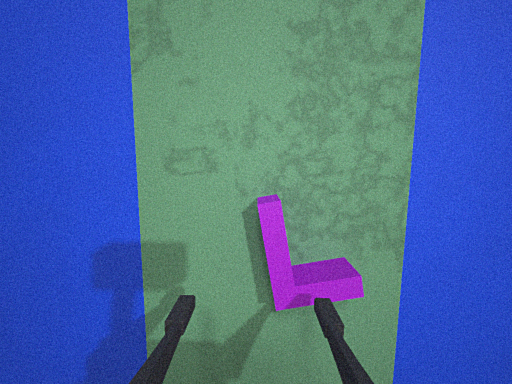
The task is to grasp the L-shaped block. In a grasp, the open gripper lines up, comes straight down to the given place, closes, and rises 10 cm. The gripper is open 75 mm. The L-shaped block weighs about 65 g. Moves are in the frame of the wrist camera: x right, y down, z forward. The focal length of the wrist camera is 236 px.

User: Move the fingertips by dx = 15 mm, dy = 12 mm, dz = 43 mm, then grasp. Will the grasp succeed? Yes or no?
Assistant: No

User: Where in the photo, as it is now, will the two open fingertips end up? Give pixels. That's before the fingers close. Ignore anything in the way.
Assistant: (227, 291) and (319, 293)

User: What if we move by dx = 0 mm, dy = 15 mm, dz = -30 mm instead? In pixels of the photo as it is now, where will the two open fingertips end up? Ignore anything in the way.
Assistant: (180, 358) and (328, 361)

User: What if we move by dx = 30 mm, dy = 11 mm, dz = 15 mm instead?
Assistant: (244, 307) and (351, 309)

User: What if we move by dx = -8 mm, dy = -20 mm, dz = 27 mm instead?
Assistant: (194, 257) and (294, 259)

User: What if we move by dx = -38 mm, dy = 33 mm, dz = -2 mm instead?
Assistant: (134, 356) and (254, 359)

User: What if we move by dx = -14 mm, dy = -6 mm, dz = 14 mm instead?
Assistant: (180, 283) and (288, 285)

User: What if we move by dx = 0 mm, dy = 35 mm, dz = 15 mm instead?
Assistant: (201, 341) and (308, 343)
